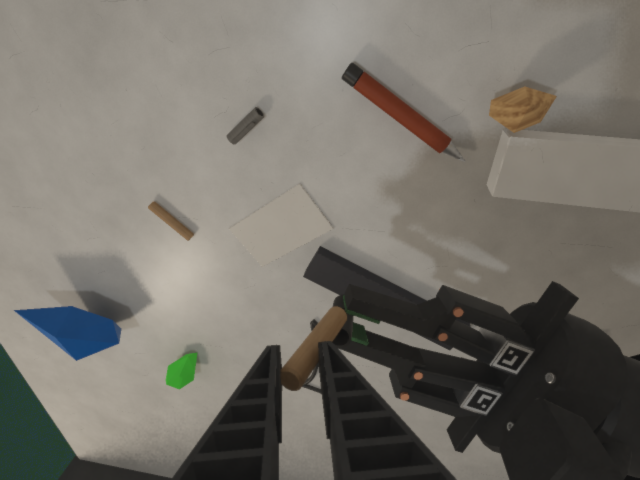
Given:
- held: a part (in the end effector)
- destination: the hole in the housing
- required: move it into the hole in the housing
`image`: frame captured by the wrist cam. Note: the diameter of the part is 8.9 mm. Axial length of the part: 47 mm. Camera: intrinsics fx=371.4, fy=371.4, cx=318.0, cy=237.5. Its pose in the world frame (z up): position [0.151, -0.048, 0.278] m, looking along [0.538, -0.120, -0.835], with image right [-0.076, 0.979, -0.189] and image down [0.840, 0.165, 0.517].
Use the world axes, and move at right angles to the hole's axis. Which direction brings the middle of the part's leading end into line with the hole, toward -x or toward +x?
+x
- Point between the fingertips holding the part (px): (299, 357)
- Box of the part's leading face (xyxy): [330, 307, 345, 322]
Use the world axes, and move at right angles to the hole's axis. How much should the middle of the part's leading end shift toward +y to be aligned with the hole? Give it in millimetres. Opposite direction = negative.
2.0
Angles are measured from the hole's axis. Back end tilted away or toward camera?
away
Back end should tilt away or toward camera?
toward
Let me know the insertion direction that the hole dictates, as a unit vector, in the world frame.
[0.25, -0.03, -0.97]
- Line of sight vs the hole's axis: 32°
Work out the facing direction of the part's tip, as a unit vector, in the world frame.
[0.21, 0.23, -0.95]
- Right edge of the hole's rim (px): (348, 338)
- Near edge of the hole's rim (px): (340, 328)
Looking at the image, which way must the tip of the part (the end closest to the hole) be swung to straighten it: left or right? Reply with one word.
left
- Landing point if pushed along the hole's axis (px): (338, 312)
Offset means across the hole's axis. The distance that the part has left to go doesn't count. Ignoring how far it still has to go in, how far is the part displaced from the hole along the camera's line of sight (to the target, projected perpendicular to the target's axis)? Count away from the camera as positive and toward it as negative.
-12.4 mm
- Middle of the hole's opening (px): (338, 336)
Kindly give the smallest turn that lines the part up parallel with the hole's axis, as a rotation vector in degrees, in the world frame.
[-14, -2, -4]
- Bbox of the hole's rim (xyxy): [329, 328, 349, 345]
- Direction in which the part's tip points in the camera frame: [0.38, -0.28, 0.88]
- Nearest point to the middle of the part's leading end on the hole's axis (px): (338, 339)
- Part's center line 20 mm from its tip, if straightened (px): (333, 339)
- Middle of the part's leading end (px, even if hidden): (337, 314)
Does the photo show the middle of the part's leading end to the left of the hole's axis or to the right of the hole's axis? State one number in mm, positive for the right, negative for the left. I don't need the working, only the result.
-2.0
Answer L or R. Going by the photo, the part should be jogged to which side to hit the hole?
R
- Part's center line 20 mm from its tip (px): (320, 338)
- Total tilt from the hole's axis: 15°
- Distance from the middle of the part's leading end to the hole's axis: 12.5 mm
